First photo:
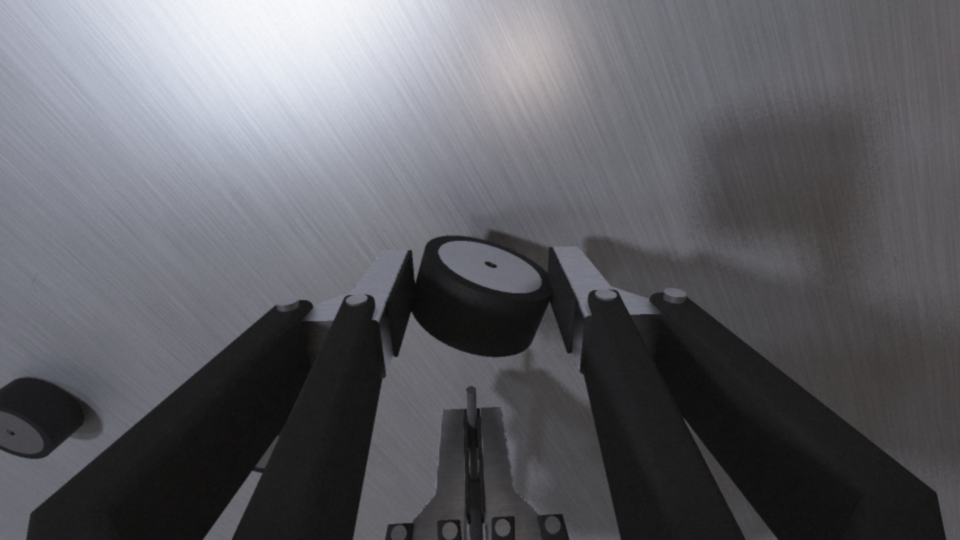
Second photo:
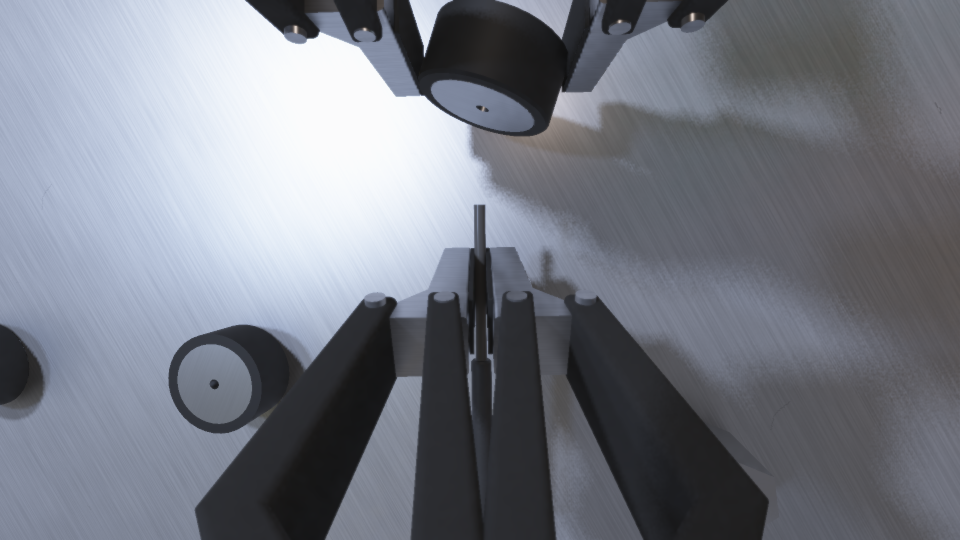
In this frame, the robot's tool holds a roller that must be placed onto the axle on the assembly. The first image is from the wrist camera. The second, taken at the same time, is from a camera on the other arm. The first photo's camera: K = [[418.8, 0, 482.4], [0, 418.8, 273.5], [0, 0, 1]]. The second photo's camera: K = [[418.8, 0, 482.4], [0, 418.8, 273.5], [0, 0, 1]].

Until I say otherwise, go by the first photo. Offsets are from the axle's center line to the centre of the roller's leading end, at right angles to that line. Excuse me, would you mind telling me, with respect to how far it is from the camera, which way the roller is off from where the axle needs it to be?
Too far from the camera
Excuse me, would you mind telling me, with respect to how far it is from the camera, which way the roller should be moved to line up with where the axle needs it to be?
Nearer the camera
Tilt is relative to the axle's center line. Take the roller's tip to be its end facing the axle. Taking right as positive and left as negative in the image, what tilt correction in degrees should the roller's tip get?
18°
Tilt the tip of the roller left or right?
Right
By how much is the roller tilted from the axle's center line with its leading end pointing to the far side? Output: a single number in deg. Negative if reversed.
-4
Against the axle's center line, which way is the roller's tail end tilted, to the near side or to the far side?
far side
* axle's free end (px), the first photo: (471, 389)
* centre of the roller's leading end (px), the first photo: (472, 318)
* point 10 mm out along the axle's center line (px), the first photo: (470, 367)
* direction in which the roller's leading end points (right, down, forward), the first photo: [-0.30, 0.87, 0.40]
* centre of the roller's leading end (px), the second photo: (482, 108)
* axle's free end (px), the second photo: (479, 204)
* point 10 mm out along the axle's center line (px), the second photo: (479, 170)
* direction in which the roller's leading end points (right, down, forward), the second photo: [-0.30, 0.95, 0.03]
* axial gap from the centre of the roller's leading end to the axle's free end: 28.1 mm
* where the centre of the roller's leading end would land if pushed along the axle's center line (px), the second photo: (483, 205)
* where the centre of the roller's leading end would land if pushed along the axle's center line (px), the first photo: (474, 384)
